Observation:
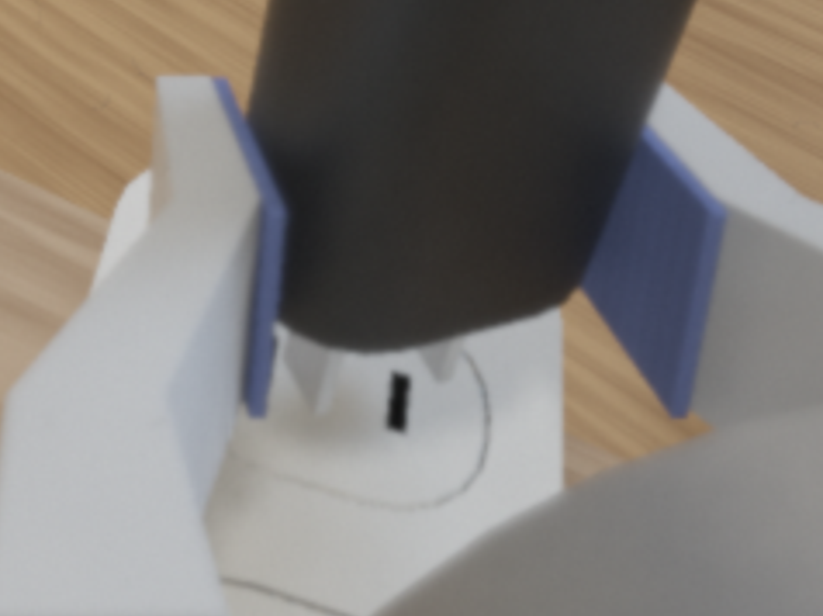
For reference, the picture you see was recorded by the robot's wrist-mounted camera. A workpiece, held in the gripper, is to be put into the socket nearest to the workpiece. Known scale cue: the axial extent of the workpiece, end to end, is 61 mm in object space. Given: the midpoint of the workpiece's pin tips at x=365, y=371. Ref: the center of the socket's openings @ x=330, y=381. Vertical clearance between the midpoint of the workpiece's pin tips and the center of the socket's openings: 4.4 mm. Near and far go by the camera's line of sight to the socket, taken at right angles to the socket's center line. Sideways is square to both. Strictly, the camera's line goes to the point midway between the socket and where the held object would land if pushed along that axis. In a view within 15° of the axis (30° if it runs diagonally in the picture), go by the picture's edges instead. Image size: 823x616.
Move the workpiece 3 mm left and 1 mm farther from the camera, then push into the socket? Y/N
No. Turn the workpiece 35.1° clockwise, as seen from its top. Then make that move, and guide it straight in.

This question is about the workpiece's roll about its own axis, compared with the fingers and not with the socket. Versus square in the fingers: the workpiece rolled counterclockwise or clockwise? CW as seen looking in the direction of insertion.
Counterclockwise
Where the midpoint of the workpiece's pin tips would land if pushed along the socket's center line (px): x=357, y=399
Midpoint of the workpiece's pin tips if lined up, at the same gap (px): x=338, y=353
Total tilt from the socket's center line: 0.0°
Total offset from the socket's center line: 3 mm
